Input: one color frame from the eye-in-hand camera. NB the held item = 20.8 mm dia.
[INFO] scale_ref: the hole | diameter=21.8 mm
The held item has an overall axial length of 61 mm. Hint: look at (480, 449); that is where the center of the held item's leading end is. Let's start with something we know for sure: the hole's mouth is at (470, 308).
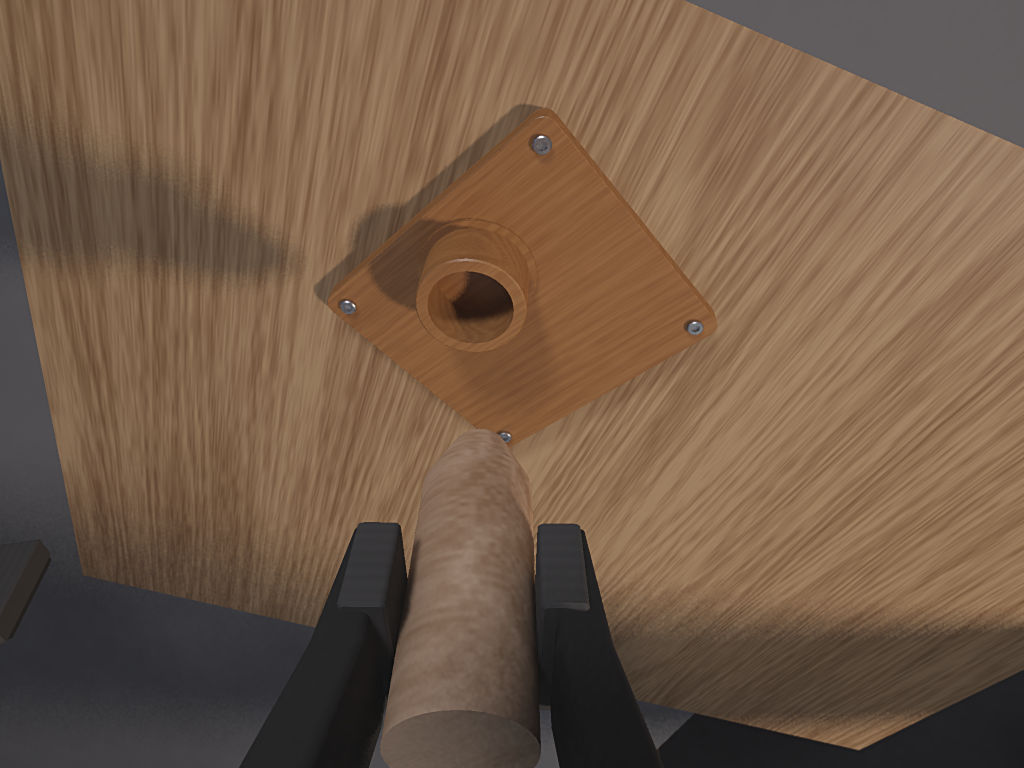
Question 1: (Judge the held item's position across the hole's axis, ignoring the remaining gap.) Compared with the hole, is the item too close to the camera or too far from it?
Too far
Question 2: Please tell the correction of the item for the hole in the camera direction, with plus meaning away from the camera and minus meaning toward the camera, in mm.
-4 mm
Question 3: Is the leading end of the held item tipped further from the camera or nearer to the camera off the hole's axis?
further
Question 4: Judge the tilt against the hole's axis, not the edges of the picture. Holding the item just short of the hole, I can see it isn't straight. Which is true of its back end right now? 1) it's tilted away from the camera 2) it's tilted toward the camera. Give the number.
2
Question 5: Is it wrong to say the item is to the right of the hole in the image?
No
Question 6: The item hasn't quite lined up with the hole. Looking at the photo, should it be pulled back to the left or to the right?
It should be pulled back to the left.
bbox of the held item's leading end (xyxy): [453, 428, 506, 469]
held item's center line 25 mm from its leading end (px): (474, 542)
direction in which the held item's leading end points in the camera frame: [0.00, -0.57, 0.82]
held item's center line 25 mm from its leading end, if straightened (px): (465, 552)
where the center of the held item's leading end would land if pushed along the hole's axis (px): (497, 328)
